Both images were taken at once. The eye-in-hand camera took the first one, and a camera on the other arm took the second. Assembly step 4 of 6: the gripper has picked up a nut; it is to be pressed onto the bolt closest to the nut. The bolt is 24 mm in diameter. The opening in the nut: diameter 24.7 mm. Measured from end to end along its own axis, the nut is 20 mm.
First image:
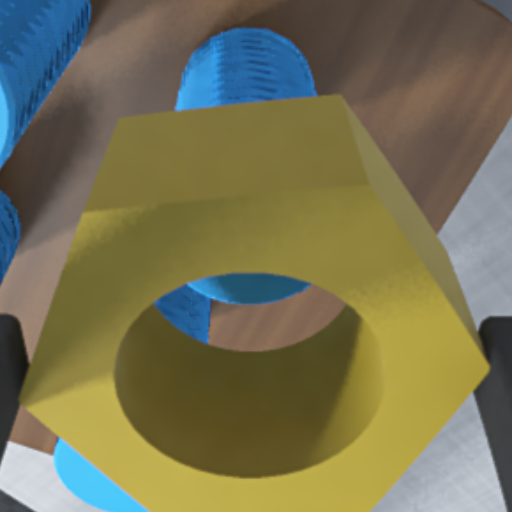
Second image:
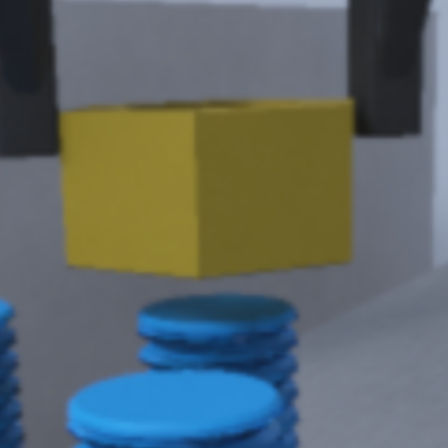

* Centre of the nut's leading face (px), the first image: [250, 265]
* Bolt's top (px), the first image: [249, 230]
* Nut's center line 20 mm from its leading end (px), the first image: [249, 384]
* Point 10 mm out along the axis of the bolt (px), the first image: [249, 275]
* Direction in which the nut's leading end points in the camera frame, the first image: [0.10, -0.62, 0.78]
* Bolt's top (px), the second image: [217, 307]
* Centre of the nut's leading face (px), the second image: [215, 252]
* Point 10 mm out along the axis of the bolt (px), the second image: [215, 238]
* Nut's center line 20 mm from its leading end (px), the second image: [211, 108]
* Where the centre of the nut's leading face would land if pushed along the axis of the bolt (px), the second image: [217, 307]
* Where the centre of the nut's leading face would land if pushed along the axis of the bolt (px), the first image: [250, 229]
